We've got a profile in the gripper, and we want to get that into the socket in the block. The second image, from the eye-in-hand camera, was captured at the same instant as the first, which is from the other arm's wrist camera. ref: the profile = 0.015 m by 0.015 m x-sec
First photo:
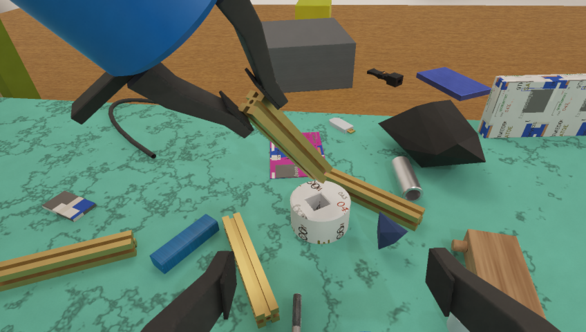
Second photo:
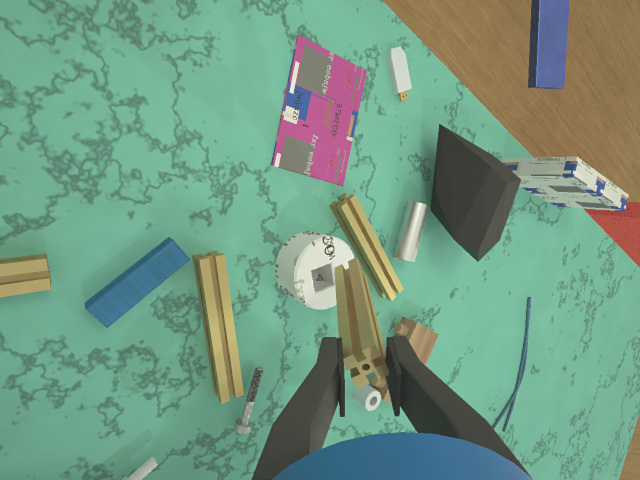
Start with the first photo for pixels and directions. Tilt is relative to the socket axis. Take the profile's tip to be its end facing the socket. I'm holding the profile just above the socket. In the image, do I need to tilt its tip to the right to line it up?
No

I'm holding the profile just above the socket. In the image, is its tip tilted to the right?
Yes

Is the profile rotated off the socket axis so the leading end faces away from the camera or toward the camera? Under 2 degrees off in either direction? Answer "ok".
away

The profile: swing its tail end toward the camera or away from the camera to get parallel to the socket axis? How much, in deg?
away, 23 degrees

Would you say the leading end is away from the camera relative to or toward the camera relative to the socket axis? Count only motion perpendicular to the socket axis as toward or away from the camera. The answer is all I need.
away

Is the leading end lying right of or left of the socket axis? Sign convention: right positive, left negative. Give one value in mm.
2.3

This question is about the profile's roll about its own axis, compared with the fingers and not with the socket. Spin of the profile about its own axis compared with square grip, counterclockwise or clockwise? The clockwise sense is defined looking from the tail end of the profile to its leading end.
counterclockwise

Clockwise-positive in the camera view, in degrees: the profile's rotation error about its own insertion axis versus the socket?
-19°

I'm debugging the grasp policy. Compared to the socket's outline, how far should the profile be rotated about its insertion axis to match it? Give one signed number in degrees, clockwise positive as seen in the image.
19°

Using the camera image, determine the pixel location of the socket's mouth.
x=317, y=201

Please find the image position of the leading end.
x=321, y=172

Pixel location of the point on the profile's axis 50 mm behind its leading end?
x=289, y=140

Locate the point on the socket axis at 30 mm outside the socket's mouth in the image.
x=318, y=171

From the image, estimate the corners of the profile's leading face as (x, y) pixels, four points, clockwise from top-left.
x=318, y=162, x=332, y=167, x=323, y=183, x=309, y=178

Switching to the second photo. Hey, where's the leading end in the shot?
x=350, y=272

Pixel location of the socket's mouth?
x=323, y=277

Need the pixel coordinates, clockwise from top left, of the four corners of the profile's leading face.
x=334, y=267, x=356, y=257, x=366, y=277, x=345, y=287

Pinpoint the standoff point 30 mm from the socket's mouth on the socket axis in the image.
x=351, y=289

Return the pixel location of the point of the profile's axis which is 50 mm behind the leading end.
x=357, y=312

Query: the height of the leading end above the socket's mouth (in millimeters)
22.0 mm

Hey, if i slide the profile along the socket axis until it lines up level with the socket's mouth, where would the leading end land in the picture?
x=330, y=265

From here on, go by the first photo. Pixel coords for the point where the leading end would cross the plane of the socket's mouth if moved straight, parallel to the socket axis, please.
x=320, y=193

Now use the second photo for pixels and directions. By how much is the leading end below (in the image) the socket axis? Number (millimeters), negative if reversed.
-9.2

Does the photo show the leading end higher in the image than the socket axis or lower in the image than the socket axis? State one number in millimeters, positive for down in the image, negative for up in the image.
-9.2
